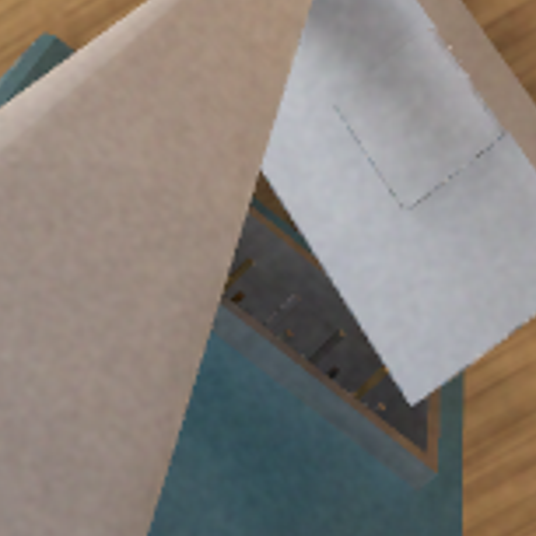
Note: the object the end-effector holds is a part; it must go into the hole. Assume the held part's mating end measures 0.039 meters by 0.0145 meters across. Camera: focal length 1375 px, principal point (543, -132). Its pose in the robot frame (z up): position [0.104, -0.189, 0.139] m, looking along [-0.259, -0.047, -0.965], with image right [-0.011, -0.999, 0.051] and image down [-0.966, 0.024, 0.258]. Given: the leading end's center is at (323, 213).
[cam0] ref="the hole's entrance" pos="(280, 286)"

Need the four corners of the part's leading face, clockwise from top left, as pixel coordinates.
(182, 48), (251, 50), (460, 372), (410, 407)
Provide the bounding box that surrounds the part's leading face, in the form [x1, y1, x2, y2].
[182, 48, 460, 407]
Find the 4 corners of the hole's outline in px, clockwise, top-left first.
(140, 125), (430, 360), (426, 454), (101, 198)
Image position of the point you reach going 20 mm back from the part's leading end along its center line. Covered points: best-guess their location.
(483, 87)
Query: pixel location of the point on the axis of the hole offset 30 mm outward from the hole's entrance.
(496, 76)
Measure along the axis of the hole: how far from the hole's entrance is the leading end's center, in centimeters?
0.80 cm
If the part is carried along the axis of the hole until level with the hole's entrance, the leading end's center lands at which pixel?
(267, 267)
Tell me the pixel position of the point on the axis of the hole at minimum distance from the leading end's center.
(336, 231)
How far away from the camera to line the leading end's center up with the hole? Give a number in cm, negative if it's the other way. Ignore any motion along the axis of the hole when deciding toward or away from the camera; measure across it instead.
-0.06
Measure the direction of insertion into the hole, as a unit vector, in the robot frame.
[-0.70, 0.71, 0.00]
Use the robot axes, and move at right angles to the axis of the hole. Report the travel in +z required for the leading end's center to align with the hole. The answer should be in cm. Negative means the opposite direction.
0.12
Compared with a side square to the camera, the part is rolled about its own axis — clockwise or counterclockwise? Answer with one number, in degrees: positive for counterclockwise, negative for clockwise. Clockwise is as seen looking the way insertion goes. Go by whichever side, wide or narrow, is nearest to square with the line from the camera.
-10
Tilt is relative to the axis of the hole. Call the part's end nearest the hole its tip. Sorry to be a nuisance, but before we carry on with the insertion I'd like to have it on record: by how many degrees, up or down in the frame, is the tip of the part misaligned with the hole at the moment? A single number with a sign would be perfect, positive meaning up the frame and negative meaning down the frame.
+6°
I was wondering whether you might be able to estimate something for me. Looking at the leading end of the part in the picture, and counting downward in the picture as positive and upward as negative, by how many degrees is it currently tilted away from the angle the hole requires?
-6°
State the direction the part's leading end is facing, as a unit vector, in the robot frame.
[-0.62, 0.78, 0.02]
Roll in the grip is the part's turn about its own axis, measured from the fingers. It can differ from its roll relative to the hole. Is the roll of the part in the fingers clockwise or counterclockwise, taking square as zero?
Clockwise
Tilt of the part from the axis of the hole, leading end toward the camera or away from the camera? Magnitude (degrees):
Toward, 3°
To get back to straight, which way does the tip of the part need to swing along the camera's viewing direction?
Away from the camera
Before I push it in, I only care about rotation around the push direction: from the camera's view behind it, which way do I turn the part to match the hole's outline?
Counterclockwise
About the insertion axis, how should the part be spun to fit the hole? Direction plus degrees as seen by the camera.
CCW 29°
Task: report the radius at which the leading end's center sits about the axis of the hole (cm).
0.22 cm
